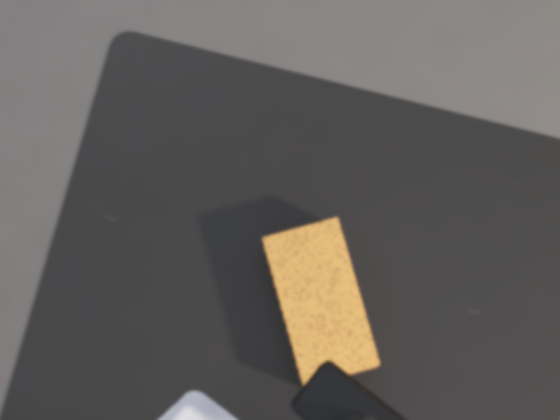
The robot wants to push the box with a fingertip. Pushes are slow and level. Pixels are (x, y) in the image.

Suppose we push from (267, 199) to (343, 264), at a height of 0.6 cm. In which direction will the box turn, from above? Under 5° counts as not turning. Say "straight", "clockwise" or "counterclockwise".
clockwise
